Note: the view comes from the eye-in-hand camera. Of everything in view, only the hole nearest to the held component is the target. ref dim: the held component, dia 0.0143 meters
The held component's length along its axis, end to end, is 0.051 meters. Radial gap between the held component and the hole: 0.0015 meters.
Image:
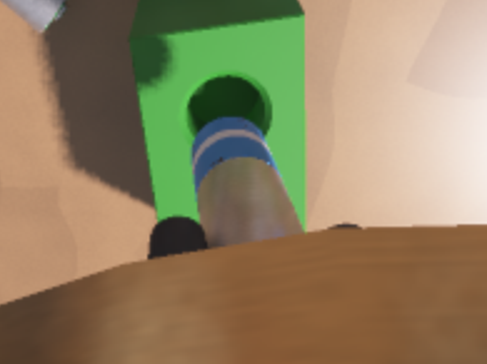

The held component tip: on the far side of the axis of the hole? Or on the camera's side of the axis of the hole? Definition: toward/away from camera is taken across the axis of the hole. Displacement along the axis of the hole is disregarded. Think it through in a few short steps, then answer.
Leading end at [228, 153], hole at [225, 116]
Gap along the axis ≈ 21.6 mm
Pushed straight in, it lands at [223, 110]
Its miss has a component of 7.0 px towards the camera
Scale that way ≈ 4.38 px/mm
Offset = 7.0 / 4.38 = 1.6 mm
=> camera's side
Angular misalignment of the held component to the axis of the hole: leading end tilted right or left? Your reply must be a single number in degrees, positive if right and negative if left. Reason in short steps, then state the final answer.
Leading end at [228, 153]
30 mm back along its center line: [247, 223]
If it were straight, that would be at [237, 237]
The difference has a component of 11.7 px right
At about 6.68 px/mm, that's 11.7 / 6.68 = 1.8 mm
Its rear end leans asin(1.8 / 30) = 3° that way, so its leading end points left
=> -3
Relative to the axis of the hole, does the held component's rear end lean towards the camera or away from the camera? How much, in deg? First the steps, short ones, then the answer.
Leading end at [228, 153]
30 mm back along its center line: [247, 223]
If it were straight, that would be at [237, 237]
The difference has a component of 12.3 px towards the camera
At about 5.58 px/mm, that's 12.3 / 5.58 = 2.2 mm
Its rear end leans asin(2.2 / 30) = 4° that way, so its leading end points away from the camera
=> towards, 4°
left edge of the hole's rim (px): [186, 122]
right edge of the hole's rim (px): [265, 110]
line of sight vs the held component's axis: 21°
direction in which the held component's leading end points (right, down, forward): [0.03, -0.53, 0.85]
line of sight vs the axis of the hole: 22°
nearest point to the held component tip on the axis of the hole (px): [230, 160]
